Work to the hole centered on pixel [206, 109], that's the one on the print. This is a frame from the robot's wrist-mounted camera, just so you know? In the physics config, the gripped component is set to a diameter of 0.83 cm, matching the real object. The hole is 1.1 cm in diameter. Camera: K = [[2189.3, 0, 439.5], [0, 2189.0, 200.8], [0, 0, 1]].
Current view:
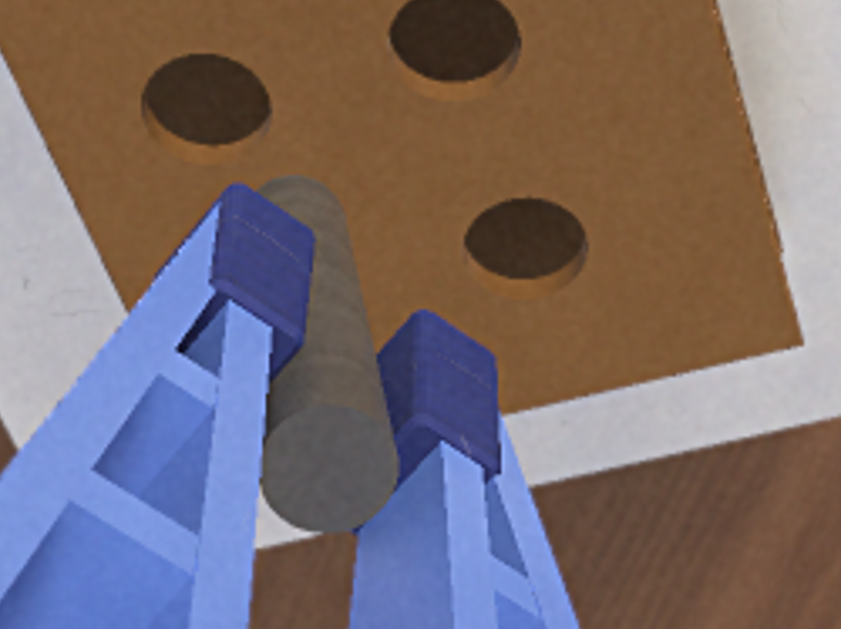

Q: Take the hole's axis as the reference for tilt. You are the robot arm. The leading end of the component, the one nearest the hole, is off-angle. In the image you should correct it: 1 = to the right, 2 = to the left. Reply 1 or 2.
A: 1
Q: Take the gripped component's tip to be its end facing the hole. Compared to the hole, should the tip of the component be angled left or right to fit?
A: Right.
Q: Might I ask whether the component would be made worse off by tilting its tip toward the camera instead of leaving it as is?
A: No
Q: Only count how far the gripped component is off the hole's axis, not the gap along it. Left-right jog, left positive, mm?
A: 8 mm
